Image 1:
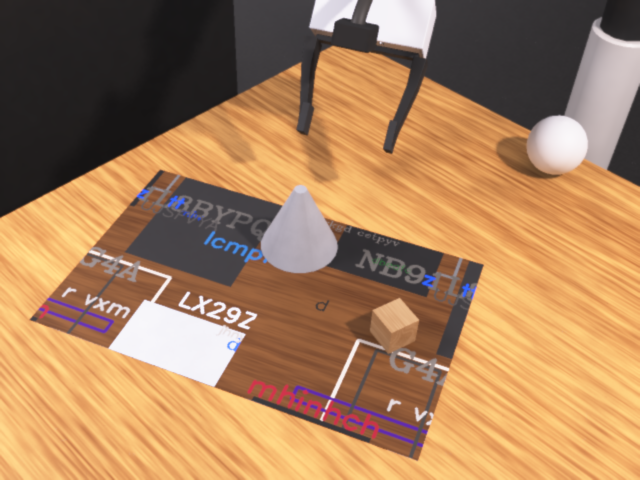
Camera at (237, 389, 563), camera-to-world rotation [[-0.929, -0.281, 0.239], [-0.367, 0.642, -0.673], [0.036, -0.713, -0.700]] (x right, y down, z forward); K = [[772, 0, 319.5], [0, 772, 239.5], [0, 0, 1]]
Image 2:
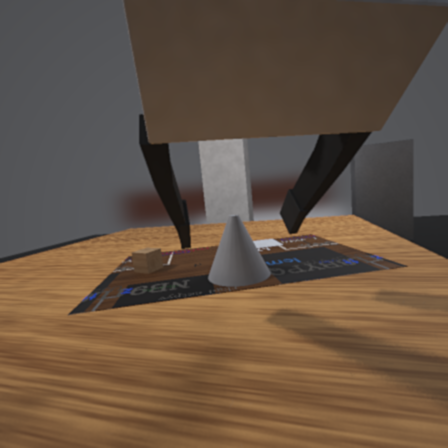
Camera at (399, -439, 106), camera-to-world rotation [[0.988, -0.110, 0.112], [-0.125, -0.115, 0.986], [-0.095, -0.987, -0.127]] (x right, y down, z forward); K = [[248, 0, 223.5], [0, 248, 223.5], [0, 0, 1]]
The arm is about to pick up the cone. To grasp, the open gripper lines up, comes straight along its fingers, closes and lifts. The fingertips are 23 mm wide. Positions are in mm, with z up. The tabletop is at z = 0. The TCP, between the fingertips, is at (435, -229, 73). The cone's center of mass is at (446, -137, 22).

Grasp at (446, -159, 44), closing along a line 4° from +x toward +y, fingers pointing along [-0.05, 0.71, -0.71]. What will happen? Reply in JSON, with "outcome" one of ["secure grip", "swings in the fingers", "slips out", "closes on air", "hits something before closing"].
{"outcome": "slips out"}
